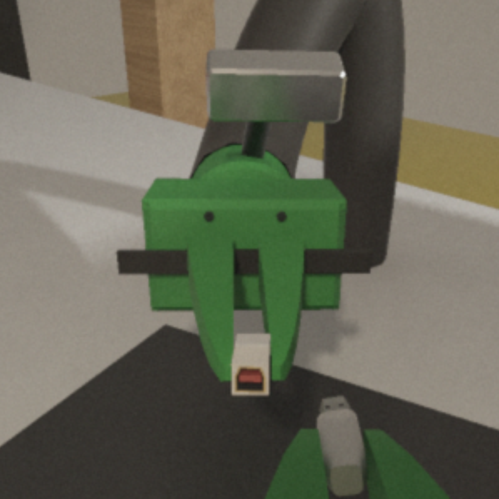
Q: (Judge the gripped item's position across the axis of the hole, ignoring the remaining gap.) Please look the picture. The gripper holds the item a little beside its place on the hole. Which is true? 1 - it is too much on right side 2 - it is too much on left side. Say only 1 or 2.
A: 1
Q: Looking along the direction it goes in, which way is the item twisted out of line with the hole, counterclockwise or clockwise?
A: It's twisted 11° counterclockwise out of line.
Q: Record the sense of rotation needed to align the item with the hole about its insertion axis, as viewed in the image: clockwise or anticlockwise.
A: clockwise
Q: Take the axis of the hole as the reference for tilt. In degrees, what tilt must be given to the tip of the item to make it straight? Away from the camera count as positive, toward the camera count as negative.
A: -5°
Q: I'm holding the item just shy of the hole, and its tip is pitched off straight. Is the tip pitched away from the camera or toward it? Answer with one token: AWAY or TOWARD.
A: AWAY
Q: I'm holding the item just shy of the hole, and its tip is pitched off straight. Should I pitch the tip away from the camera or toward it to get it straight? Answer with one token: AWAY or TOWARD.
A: TOWARD
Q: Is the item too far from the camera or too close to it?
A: Too close to the camera, by 1.3 mm.
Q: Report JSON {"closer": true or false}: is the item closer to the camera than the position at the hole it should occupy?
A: {"closer": true}
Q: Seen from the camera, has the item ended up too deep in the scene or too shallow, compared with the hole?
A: Too shallow
